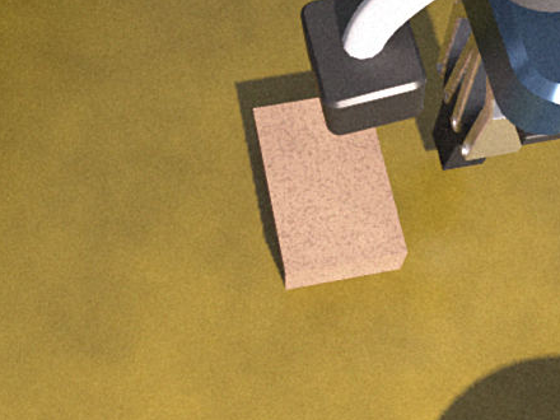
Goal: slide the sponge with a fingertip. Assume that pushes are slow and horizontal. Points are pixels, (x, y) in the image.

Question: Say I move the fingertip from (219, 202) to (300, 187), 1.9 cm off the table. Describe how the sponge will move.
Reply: It slides along with almost no turn.
